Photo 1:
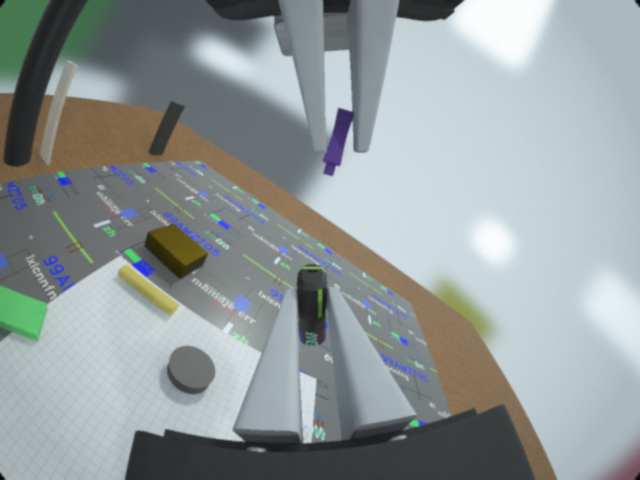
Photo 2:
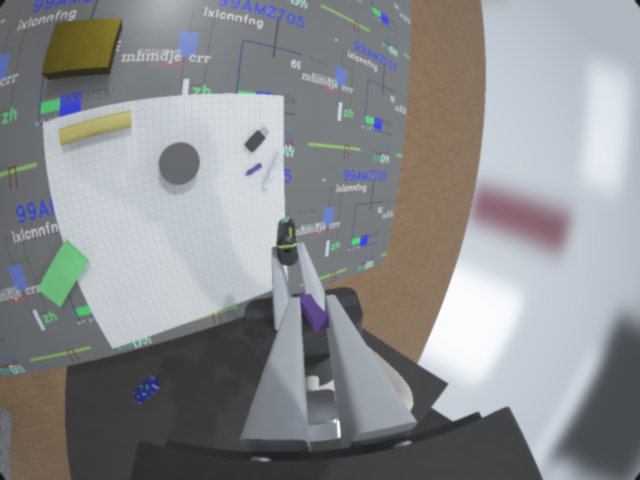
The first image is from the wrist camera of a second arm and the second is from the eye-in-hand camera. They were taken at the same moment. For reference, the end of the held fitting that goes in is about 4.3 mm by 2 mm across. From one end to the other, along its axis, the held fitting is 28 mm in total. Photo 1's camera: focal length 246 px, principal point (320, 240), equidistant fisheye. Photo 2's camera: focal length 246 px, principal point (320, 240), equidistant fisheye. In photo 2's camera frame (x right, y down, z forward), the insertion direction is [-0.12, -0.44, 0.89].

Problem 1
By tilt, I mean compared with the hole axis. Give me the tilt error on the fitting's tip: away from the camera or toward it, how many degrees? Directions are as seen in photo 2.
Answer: Away from the camera, 13°
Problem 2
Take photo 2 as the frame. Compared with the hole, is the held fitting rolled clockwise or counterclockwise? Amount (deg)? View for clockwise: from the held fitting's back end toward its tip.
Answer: Can't tell exactly from this view: probably between 15° clockwise and 26° counterclockwise. A closer look or another angle would help.
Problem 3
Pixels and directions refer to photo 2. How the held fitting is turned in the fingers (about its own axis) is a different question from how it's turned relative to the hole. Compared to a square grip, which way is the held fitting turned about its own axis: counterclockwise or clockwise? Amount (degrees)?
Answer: Can't tell exactly from this view: somewhere between 19° clockwise and 22° counterclockwise. A closer look or another angle would help.
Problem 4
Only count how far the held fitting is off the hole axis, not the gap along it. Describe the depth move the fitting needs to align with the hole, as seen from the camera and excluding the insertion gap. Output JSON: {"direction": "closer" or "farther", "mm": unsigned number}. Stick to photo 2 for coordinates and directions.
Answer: {"direction": "closer", "mm": 2.4}
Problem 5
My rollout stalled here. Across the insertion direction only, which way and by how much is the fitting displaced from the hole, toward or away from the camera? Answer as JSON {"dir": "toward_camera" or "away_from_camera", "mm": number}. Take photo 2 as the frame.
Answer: {"dir": "away_from_camera", "mm": 2.4}
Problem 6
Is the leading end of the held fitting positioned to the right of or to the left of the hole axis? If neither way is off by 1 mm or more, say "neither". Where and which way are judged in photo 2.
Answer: right
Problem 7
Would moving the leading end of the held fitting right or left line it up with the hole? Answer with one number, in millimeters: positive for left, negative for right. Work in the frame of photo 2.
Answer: 6.5
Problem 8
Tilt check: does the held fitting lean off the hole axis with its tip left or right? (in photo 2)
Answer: left
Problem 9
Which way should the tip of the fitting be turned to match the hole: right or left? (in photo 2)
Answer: Right
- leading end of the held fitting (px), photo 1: (328, 175)
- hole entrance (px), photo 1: (312, 271)
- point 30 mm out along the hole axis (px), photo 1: (312, 208)
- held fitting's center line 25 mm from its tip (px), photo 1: (344, 118)
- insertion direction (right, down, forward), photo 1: [-0.01, 0.93, 0.36]
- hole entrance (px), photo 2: (287, 251)
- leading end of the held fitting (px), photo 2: (301, 296)
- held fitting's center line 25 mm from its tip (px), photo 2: (319, 320)
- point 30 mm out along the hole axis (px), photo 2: (287, 277)
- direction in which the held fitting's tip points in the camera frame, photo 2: [-0.37, -0.20, 0.91]
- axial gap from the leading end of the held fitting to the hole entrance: 44.5 mm
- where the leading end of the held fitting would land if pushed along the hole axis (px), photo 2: (297, 253)
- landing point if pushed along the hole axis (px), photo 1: (326, 273)
